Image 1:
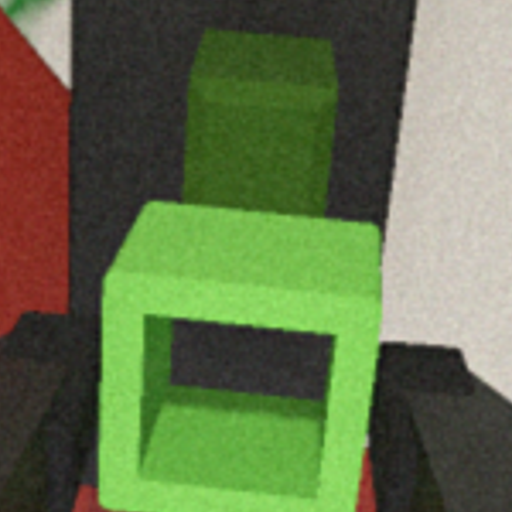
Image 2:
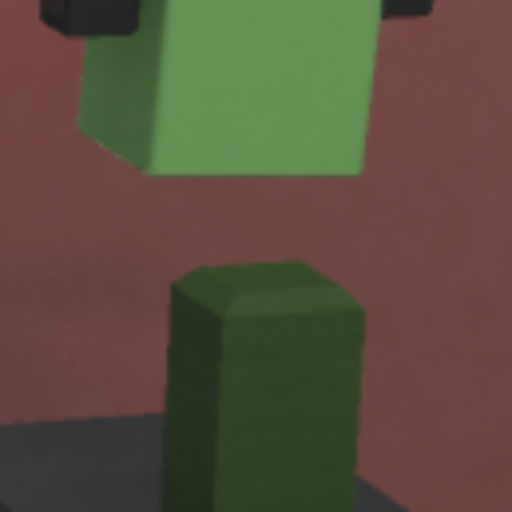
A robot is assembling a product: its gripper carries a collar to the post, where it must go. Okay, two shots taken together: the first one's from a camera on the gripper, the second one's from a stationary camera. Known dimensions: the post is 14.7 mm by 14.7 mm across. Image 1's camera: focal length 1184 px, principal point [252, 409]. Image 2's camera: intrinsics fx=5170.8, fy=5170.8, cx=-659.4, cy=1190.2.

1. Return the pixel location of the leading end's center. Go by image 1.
[252, 321]

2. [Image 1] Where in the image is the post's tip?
[257, 161]

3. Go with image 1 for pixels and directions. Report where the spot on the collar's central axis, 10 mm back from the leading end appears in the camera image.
[243, 365]

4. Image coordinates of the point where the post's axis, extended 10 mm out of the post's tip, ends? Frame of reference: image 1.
[255, 190]

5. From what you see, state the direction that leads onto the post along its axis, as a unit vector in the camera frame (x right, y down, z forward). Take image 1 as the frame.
[0.03, -0.46, 0.89]

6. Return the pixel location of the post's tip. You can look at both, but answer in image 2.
[268, 275]

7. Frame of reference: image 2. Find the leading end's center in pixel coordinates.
[217, 153]

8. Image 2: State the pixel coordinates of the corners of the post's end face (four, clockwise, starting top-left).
[197, 266], [299, 259], [340, 285], [236, 292]

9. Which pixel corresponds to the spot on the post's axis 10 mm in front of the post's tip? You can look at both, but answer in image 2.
[274, 174]

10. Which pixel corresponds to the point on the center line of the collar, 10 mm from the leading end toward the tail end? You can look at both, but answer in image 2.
[228, 52]

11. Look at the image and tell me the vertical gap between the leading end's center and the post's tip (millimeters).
9.3

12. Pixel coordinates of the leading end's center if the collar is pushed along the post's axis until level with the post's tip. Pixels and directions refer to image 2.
[212, 245]

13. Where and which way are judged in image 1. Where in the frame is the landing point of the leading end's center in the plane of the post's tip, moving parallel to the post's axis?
[254, 286]

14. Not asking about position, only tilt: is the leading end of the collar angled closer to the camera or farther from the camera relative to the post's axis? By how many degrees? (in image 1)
0.0°

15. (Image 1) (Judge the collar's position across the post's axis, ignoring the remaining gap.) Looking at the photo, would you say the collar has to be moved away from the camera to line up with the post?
No

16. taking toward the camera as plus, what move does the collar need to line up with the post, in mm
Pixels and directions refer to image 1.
+13.3 mm

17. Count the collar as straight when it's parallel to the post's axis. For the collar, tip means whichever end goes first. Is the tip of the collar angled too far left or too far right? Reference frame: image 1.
Too far right

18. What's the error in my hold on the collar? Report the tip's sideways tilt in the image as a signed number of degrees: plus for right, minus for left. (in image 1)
3.4°

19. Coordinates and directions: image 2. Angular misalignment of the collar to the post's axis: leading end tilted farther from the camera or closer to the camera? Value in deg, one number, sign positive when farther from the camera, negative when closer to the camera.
-1.3
